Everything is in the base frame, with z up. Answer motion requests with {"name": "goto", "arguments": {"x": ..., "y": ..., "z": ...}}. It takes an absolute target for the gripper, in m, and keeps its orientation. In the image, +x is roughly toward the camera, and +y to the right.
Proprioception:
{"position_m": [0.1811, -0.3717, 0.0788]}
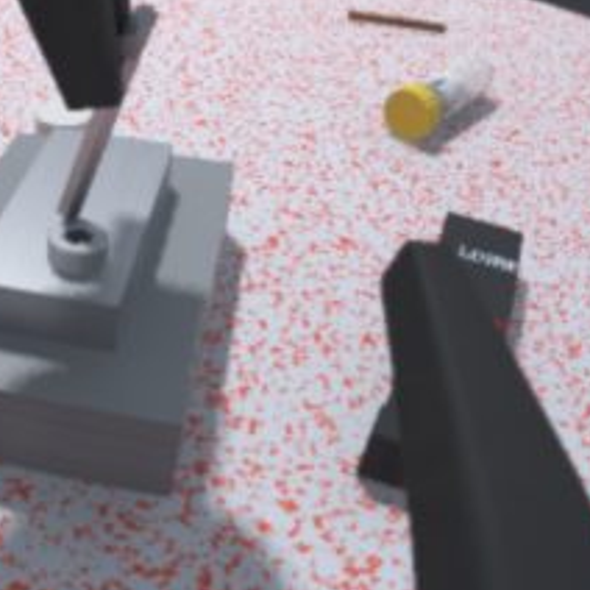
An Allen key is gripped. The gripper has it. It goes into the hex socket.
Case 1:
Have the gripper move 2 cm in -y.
{"name": "goto", "arguments": {"x": 0.1811, "y": -0.3917, "z": 0.0788}}

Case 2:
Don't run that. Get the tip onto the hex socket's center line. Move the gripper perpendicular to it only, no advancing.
{"name": "goto", "arguments": {"x": 0.1888, "y": -0.3700, "z": 0.0788}}
